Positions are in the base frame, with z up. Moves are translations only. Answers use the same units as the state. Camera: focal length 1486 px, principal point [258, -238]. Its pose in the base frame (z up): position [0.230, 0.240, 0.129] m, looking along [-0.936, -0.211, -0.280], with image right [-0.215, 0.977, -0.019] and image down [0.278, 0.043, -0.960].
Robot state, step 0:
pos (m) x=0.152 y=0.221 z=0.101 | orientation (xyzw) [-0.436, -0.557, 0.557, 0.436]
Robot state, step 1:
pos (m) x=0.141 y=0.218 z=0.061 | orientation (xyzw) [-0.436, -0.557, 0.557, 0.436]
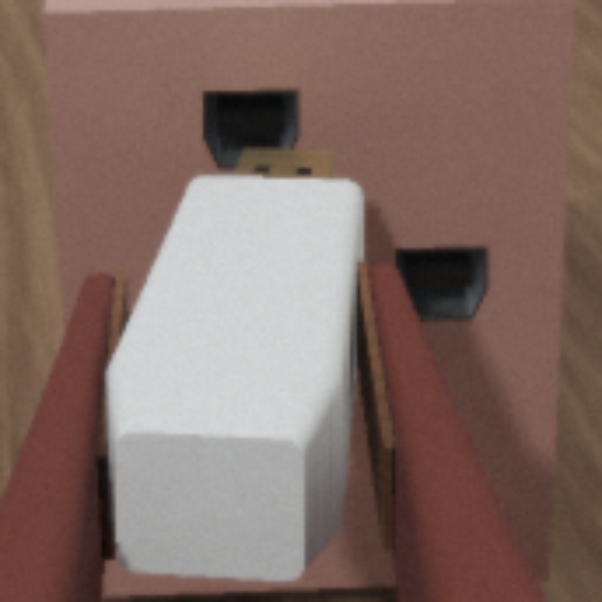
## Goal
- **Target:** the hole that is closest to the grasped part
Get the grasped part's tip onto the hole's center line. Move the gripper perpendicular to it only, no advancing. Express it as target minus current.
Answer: x=0.001 y=-0.003 z=0.002

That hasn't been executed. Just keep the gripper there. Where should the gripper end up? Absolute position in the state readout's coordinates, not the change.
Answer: x=0.141 y=0.218 z=0.061

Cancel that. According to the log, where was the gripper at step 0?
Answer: x=0.152 y=0.221 z=0.101

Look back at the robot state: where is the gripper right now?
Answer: x=0.141 y=0.218 z=0.061
